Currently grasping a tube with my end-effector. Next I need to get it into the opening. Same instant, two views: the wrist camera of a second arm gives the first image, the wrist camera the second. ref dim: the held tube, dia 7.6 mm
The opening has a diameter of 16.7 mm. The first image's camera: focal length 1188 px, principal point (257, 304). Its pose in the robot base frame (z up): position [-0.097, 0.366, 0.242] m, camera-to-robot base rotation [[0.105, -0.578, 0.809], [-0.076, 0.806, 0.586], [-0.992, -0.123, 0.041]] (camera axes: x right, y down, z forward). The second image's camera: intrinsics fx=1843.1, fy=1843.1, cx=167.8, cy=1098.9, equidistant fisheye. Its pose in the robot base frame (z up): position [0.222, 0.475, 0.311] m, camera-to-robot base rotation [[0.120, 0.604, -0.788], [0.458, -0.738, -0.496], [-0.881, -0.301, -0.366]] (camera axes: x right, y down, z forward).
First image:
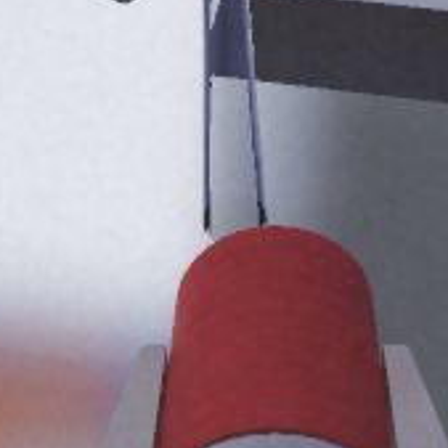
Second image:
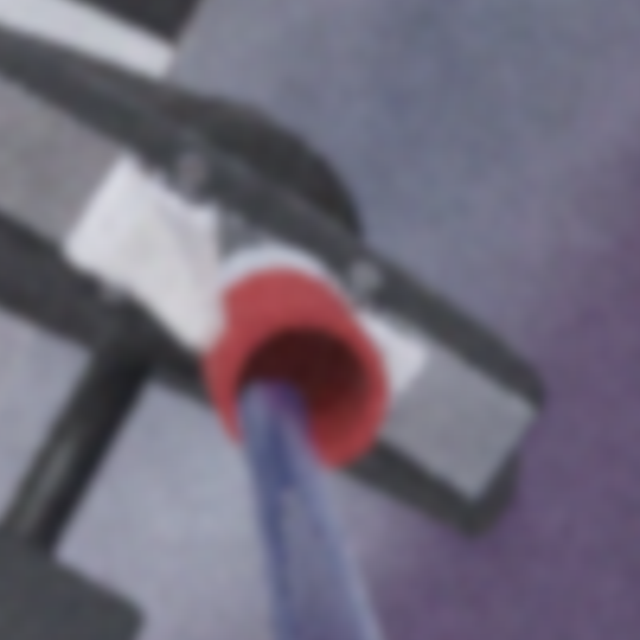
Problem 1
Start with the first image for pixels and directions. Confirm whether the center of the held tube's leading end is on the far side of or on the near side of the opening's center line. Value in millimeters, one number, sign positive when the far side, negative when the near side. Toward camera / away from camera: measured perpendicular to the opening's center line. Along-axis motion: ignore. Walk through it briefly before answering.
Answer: The first image: tip at (234, 220), opening at (274, 309)
The second image: tip at (269, 414), opening at (302, 390)
Let g be the gap along the axis, d the offset away from the first image's camera, and s the offset to the right in the first image
s ≈ -4.7 mm
In the first image it looks 10.3 mm out along the axis: 0.59 g - 0.81 d - 0.02 s = 10.3
In the second image it looks -4.5 mm across the axis (right is positive): 0.83 d + 0.56 s = -4.5
Solving: g = 14.2 mm, d = -2.3 mm
So: -2.3
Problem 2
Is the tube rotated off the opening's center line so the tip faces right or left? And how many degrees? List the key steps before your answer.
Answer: Tip at (234, 220)
50 mm back along its center line: (227, 47)
If it were straight, that would be at (243, 44)
The difference has a component of 15.5 px left
At about 6.64 px/mm, that's 15.5 / 6.64 = 2.3 mm
Its rear end leans asin(2.3 / 50) = 3° that way, so its tip points right
So: 3° right
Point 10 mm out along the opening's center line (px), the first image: (274, 257)
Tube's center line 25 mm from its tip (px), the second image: (282, 465)
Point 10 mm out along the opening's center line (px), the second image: (311, 409)
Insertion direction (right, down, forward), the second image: [-0.04, -0.57, 0.82]
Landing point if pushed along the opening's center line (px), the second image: (259, 387)
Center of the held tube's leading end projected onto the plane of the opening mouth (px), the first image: (231, 290)
